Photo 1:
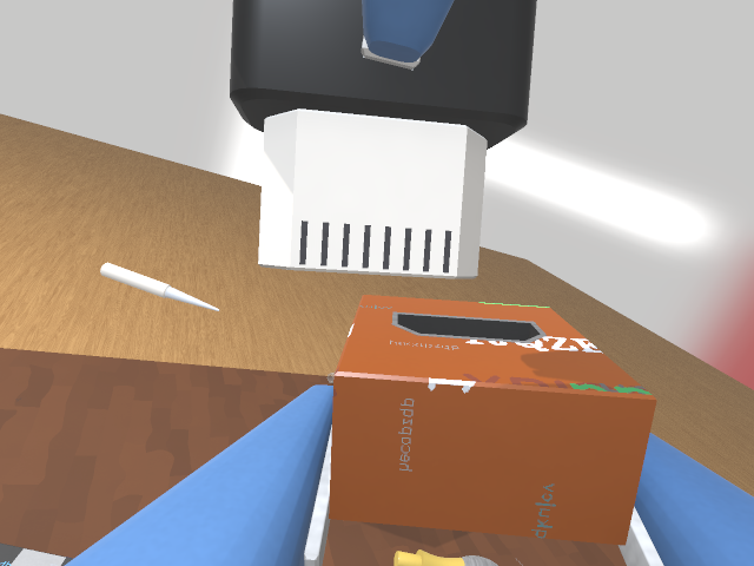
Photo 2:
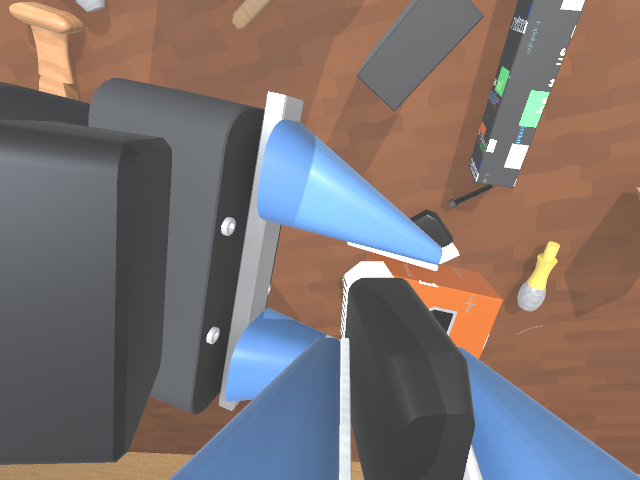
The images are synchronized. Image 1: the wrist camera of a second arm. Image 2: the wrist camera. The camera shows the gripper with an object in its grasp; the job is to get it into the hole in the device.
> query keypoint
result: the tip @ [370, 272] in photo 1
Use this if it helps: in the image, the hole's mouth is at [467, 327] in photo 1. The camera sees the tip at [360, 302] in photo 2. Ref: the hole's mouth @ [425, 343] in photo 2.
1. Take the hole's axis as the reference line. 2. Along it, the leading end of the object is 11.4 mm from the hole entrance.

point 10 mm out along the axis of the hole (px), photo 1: [474, 258]
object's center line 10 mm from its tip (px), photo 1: [376, 161]
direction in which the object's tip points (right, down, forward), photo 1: [-0.06, 1.00, 0.06]
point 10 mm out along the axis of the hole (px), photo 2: [434, 367]
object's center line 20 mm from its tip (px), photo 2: [384, 359]
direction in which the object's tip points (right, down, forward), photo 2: [-0.10, -0.33, 0.94]
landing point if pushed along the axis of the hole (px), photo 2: [358, 281]
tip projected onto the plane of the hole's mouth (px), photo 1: [364, 387]
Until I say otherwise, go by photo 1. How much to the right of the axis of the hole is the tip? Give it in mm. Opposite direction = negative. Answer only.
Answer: -11.2
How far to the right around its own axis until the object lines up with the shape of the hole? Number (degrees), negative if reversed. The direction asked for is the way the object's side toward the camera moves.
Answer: -10
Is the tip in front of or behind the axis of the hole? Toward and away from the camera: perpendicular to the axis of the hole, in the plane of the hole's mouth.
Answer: in front
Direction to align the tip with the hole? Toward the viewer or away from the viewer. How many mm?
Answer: away, 22.1 mm
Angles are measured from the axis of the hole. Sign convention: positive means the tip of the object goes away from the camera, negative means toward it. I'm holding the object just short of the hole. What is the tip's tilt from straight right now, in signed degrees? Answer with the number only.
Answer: -9
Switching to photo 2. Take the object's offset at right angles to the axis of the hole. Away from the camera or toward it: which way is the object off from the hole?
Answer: toward
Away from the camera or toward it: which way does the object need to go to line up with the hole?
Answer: away
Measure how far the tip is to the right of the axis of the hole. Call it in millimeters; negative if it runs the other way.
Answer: -12.5
